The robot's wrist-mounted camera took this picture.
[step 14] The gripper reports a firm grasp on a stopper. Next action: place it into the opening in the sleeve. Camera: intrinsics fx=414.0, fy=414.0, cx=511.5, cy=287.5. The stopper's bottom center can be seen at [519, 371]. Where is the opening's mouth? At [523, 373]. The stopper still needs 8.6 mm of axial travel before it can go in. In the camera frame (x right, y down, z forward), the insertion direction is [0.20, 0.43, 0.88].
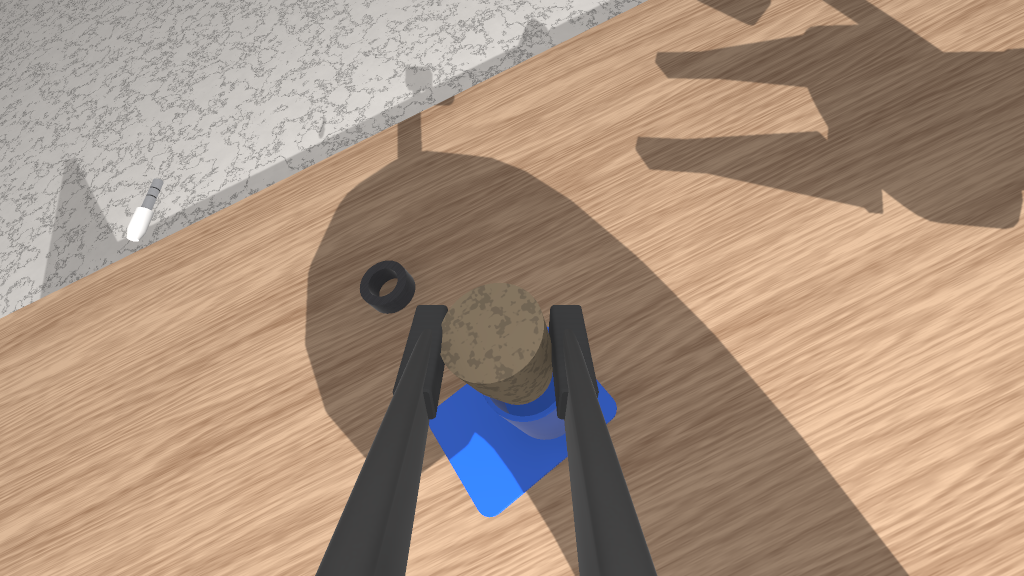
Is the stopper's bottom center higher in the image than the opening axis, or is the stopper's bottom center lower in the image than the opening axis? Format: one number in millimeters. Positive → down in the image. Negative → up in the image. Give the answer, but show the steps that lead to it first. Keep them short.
Bottom at [519, 371], opening at [523, 373]
Gap along the axis ≈ 8.6 mm
Pushed straight in, it lands at [524, 377]
Its miss has a component of 3.6 px down in the image
Scale that way ≈ 2.86 px/mm
Offset = 3.6 / 2.86 = 1.3 mm
Answer: 1.3

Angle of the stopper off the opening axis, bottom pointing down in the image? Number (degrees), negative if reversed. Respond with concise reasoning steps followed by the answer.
Bottom at [519, 371]
30 mm back along its center line: [491, 332]
If it were straight, that would be at [498, 342]
The difference has a component of 10.3 px up in the image
At about 3.57 px/mm, that's 10.3 / 3.57 = 2.9 mm
Its back end leans asin(2.9 / 30) = 6° that way, so its bottom points down in the image
Answer: 6

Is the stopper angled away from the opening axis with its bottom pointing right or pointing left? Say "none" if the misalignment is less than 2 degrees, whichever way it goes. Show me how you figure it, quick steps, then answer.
Bottom at [519, 371]
30 mm back along its center line: [491, 332]
If it were straight, that would be at [498, 342]
The difference has a component of 6.9 px left
At about 3.66 px/mm, that's 6.9 / 3.66 = 1.9 mm
Its back end leans asin(1.9 / 30) = 4° that way, so its bottom points right
Answer: right
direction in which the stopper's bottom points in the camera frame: [0.26, 0.51, 0.82]
